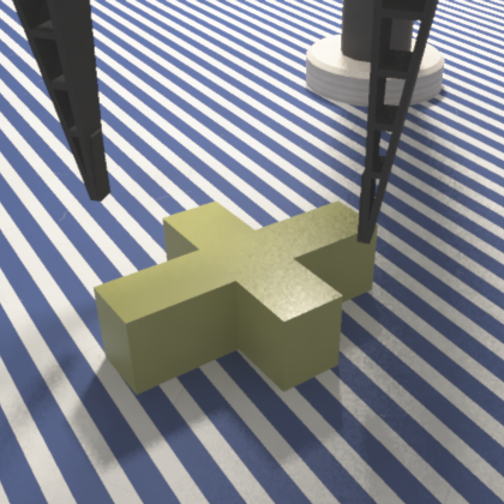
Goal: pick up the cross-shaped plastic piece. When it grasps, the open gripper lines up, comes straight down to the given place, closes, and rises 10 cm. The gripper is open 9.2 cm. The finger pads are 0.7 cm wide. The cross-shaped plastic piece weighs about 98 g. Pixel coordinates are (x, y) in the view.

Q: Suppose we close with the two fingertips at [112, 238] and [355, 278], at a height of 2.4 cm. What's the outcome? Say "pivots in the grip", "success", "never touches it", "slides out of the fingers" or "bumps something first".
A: success
